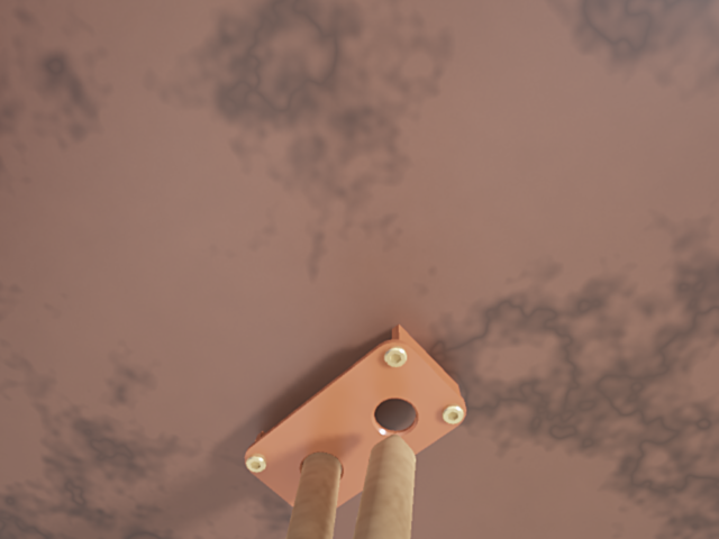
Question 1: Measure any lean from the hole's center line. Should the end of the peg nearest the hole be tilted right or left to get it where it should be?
left

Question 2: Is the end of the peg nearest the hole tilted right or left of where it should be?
right

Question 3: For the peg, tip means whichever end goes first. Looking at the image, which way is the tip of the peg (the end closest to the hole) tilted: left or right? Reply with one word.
right

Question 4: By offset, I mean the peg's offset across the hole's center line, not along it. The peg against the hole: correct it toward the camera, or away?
toward the camera

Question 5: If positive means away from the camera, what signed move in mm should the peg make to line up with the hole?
-1.0 mm

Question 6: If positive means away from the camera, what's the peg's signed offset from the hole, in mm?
+1.0 mm
